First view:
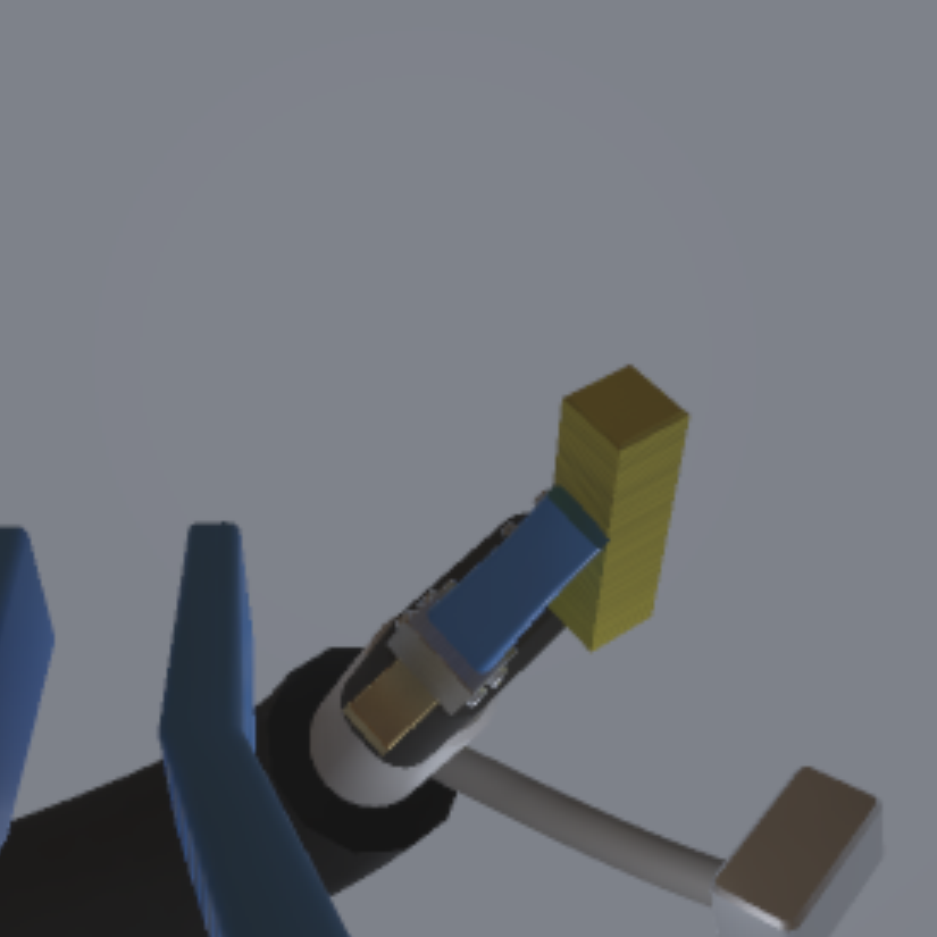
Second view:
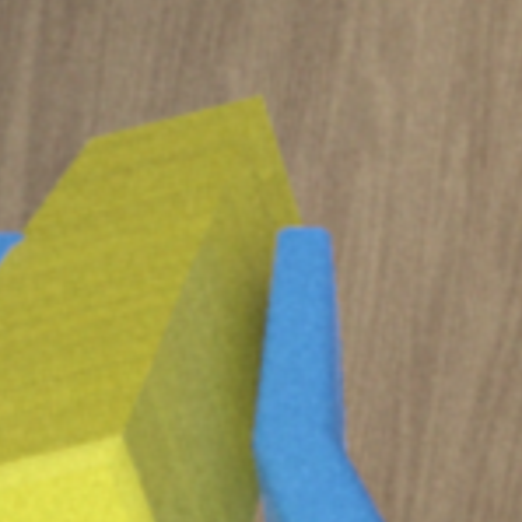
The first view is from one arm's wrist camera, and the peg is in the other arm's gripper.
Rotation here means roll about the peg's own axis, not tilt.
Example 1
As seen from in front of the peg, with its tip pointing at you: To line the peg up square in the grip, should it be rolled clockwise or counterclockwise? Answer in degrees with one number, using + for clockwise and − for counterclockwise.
-13.9

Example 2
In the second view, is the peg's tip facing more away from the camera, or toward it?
away
